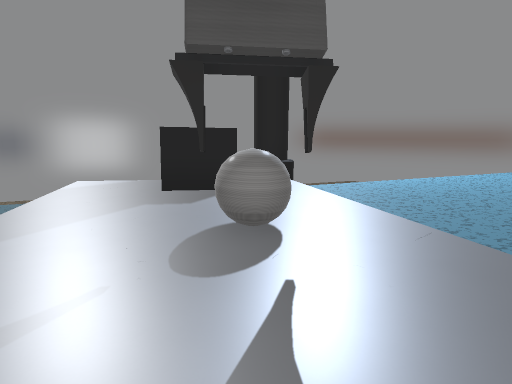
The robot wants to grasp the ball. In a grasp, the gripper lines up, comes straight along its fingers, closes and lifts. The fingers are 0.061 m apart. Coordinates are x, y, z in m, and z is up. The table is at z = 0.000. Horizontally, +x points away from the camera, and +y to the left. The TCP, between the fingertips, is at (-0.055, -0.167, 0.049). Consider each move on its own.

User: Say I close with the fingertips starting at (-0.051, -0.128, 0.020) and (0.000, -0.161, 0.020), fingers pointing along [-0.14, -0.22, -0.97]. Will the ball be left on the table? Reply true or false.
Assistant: true

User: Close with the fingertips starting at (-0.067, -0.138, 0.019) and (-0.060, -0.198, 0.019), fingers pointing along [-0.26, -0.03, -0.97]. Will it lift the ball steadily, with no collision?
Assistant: No
